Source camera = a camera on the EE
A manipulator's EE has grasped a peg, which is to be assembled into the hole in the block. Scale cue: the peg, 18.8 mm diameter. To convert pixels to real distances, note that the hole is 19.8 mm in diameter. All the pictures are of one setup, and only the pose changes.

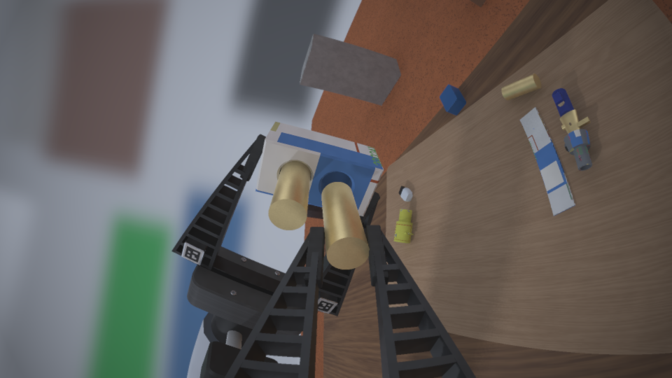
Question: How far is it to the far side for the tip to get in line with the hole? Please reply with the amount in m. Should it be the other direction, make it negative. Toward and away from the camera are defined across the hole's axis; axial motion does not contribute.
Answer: -0.0023
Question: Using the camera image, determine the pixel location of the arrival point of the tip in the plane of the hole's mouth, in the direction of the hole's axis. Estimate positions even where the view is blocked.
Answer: (336, 190)
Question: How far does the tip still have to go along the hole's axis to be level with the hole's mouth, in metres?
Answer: 0.0069 m

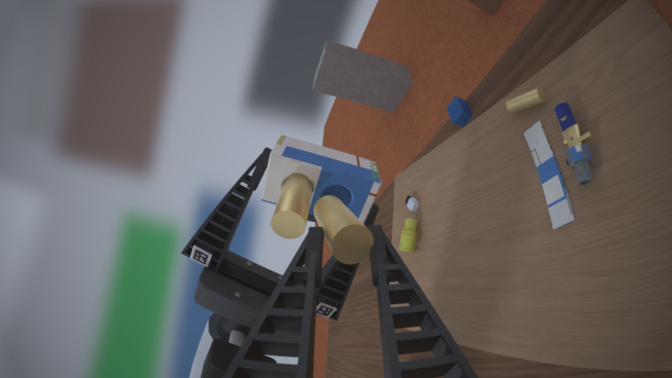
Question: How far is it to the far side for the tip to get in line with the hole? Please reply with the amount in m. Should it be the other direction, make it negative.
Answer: 0.0002
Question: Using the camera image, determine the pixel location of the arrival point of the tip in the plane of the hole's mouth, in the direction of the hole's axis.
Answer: (329, 198)
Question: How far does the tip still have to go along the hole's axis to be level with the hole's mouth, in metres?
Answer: 0.0140 m

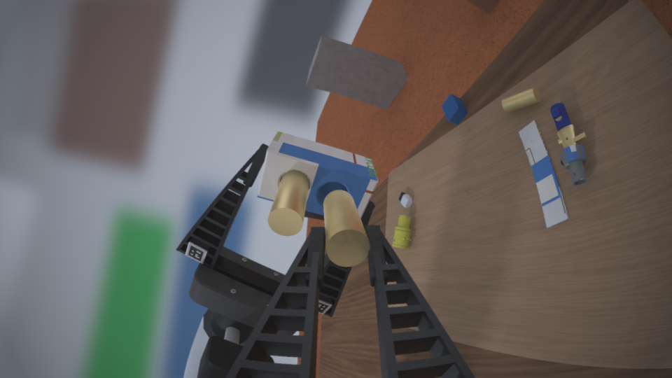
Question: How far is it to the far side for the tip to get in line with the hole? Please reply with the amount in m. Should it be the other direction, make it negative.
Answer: 0.0021
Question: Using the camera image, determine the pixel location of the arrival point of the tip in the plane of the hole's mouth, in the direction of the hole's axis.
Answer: (338, 193)
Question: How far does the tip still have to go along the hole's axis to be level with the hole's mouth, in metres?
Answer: 0.0135 m

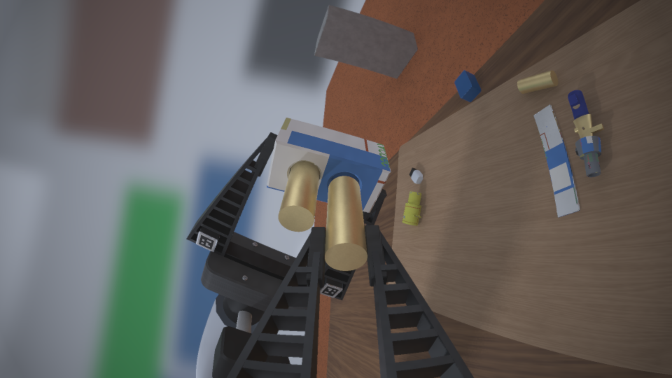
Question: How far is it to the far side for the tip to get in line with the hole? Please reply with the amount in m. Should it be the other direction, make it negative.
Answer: 0.0059
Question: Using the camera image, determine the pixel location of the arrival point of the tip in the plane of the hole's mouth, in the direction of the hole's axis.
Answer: (344, 178)
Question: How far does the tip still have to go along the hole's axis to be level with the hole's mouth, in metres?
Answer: 0.0115 m

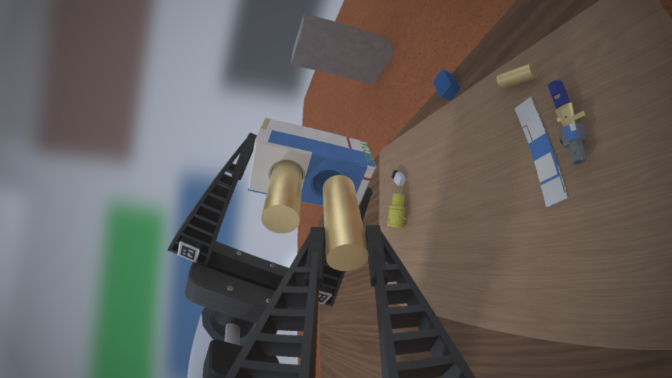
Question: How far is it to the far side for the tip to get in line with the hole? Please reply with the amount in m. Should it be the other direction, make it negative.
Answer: 0.0015
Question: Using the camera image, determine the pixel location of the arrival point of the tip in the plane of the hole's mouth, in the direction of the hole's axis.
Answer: (337, 181)
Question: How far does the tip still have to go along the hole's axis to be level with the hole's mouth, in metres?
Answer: 0.0071 m
